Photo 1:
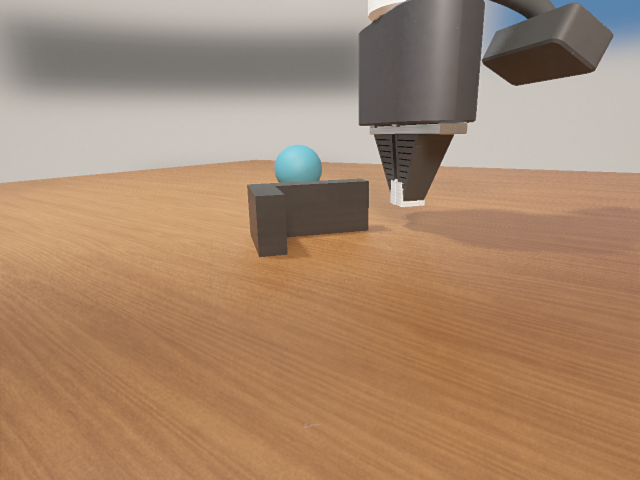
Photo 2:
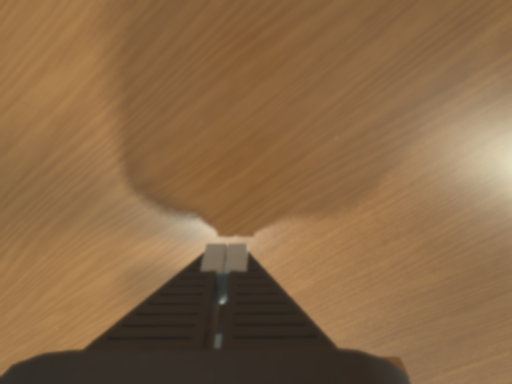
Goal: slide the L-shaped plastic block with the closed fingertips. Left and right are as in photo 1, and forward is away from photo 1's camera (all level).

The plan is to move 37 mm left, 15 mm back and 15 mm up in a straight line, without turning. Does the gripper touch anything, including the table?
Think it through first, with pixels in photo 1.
Path of the gripper's tip: [407, 204] to [353, 186]
Height above the table: 16 mm to 31 mm
After 21 mm, a finger hits the L-shaped plastic block at [366, 180].
Answer: Yes.
